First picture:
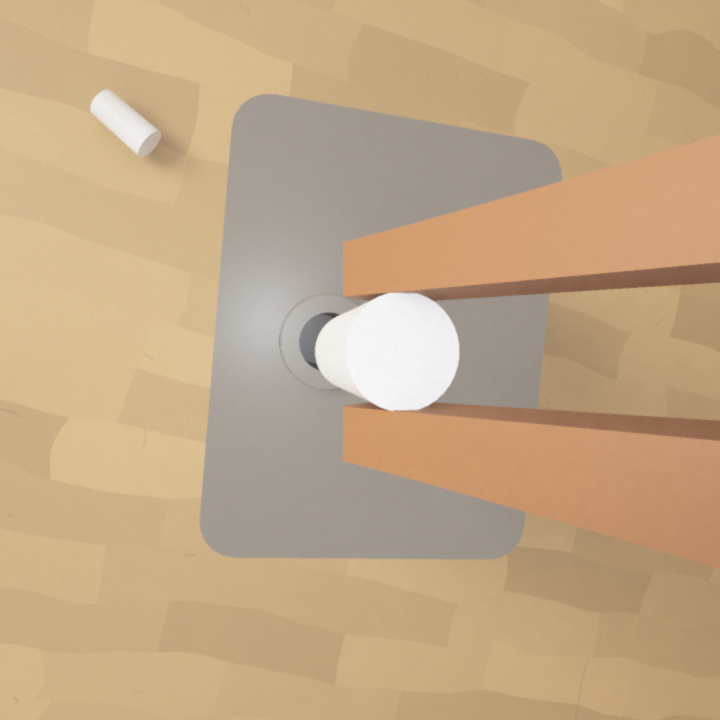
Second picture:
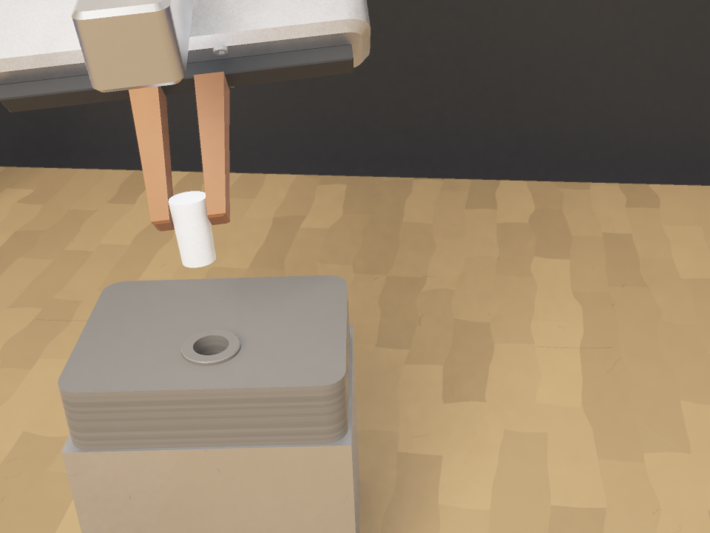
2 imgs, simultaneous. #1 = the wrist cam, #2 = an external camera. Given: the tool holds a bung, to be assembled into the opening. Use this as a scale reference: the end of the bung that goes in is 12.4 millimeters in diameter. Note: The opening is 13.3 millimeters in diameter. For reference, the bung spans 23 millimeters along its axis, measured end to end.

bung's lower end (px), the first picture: (353, 351)
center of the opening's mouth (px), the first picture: (329, 342)
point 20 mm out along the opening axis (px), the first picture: (341, 346)
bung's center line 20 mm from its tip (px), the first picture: (394, 351)
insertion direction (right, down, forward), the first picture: [-0.18, -0.06, 0.98]
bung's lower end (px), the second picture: (199, 260)
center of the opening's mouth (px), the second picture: (210, 345)
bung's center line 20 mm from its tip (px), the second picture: (189, 207)
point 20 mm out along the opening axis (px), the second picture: (204, 298)
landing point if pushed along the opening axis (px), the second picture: (210, 345)
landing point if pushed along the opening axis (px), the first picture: (327, 342)

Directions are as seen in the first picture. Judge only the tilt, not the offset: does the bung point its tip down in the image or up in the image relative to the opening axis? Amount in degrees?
down, 3 degrees
